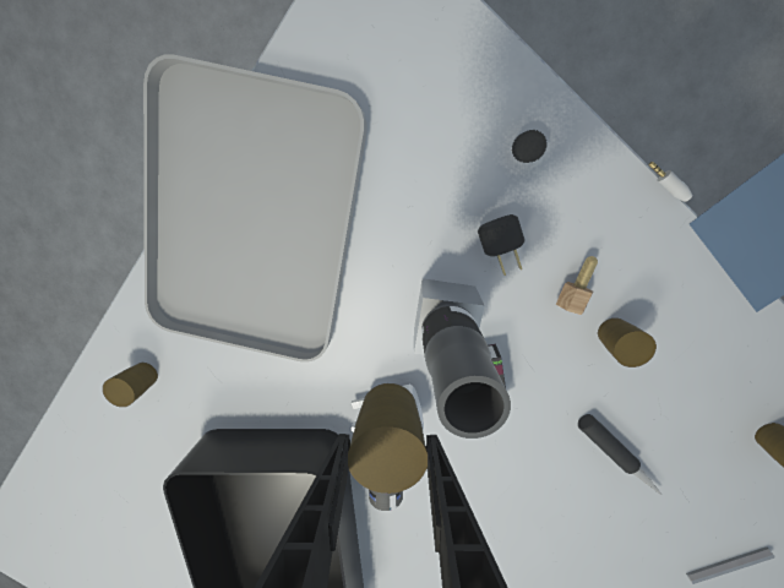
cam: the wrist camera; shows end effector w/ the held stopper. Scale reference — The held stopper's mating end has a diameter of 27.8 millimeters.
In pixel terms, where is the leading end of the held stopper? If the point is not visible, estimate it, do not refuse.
(389, 406)
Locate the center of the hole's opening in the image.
(474, 408)
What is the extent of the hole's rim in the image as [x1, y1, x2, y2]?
[444, 382, 503, 433]
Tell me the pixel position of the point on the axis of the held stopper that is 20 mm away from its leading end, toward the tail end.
(388, 435)
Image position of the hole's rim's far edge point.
(476, 432)
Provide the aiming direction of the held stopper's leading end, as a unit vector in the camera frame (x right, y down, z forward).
[0.01, -0.29, 0.96]
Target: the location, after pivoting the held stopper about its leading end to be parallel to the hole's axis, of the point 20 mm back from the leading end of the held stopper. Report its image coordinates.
(388, 436)
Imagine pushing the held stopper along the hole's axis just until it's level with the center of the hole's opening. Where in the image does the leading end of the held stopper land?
(389, 397)
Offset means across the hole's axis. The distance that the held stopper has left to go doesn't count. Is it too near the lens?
Yes
